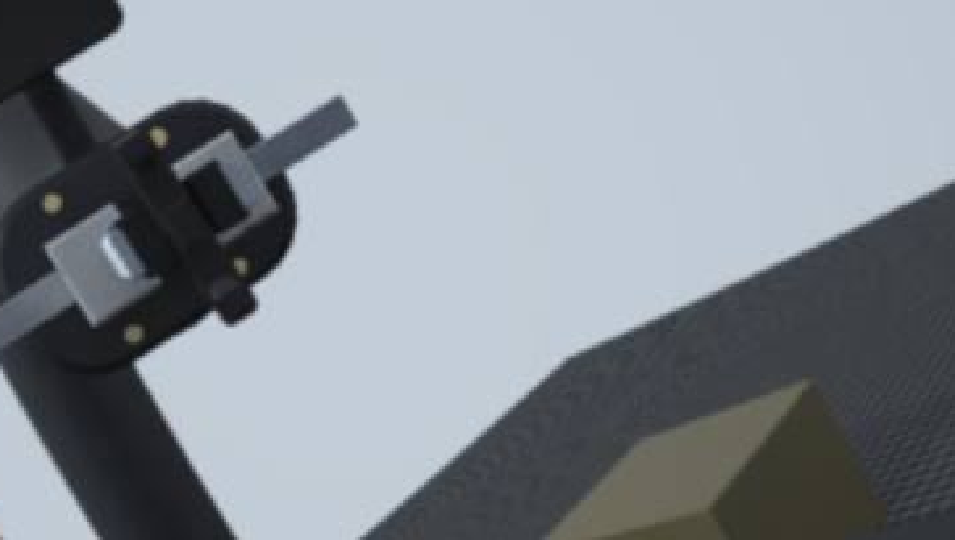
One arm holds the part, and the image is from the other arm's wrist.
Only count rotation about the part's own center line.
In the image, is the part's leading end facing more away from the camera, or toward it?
Toward
